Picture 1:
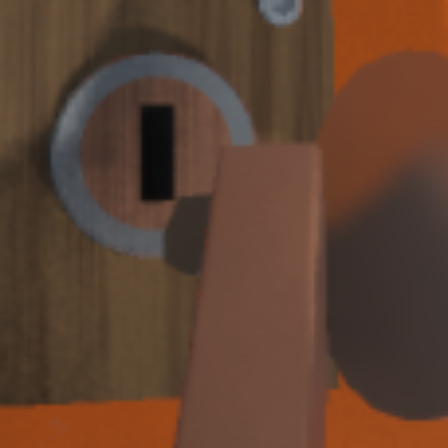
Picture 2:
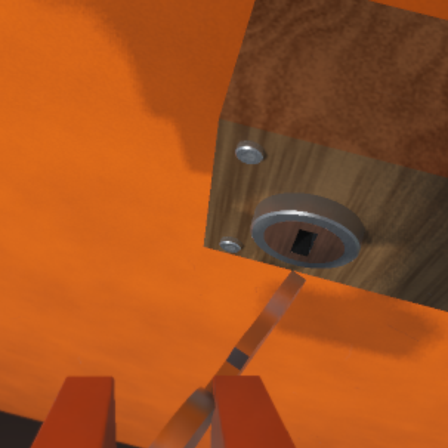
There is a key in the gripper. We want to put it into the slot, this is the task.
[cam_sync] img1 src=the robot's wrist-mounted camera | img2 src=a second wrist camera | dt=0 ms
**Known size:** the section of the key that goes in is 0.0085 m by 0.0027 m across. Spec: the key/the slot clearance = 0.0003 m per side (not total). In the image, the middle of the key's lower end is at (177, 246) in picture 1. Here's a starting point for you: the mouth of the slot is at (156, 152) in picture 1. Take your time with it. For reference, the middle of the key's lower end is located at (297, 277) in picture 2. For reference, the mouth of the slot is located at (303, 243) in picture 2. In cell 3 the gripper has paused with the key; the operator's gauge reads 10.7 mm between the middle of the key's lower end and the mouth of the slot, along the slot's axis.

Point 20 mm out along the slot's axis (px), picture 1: (190, 146)
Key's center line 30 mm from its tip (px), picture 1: (371, 235)
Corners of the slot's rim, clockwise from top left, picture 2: (299, 228), (318, 233), (307, 256), (290, 251)
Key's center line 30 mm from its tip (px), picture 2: (188, 429)
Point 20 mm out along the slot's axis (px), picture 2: (277, 347)
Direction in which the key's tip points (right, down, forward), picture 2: [0.58, -0.78, 0.22]
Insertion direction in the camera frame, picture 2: [0.26, -0.92, 0.28]
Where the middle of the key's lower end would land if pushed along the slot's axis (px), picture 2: (312, 219)
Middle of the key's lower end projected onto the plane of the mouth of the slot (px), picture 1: (159, 244)

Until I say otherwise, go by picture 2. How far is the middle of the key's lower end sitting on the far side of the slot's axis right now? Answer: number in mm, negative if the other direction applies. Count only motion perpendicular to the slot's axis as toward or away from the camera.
-9

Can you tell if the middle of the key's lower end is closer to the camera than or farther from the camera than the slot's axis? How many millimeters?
Closer, 9 mm
